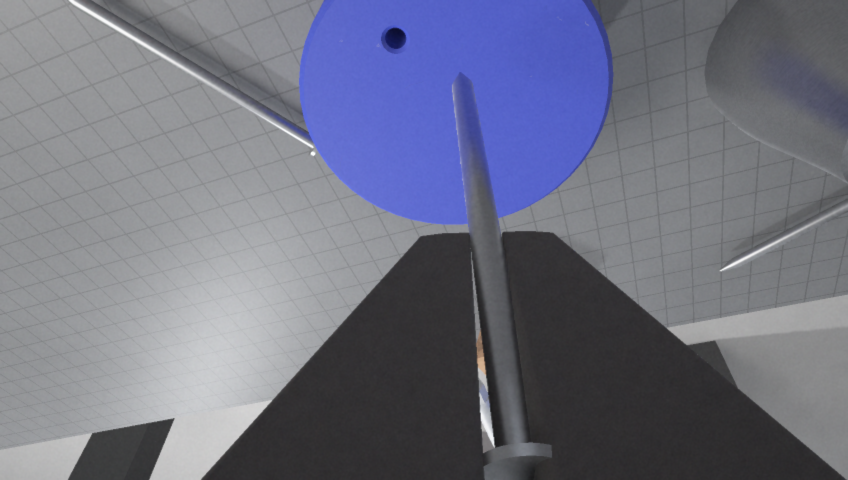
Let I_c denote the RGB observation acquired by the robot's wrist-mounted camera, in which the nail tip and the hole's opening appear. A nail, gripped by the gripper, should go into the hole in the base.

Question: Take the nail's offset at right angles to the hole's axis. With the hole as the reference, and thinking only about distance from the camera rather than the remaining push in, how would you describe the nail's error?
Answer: Further from the camera than the target
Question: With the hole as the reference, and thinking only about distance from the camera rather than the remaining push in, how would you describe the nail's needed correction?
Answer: Closer to the camera
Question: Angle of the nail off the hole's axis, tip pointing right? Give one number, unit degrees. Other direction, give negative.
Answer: -2
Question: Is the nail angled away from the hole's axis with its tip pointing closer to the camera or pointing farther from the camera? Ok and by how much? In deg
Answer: 0°
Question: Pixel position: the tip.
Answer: [460, 73]
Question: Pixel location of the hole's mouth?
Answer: [395, 39]
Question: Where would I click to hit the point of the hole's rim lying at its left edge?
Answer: [384, 39]
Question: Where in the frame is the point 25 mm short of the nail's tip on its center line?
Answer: [471, 144]
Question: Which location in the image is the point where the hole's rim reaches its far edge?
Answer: [395, 50]
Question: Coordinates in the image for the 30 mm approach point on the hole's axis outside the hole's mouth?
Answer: [382, 112]
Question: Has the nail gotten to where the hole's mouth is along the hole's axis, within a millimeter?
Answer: no
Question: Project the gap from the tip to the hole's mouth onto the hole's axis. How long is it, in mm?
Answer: 11.5 mm
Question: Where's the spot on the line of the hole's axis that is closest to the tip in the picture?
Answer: [391, 63]
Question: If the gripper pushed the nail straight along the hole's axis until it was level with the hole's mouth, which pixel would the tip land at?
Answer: [459, 48]
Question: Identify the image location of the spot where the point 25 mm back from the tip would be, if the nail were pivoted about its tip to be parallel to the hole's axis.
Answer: [464, 144]
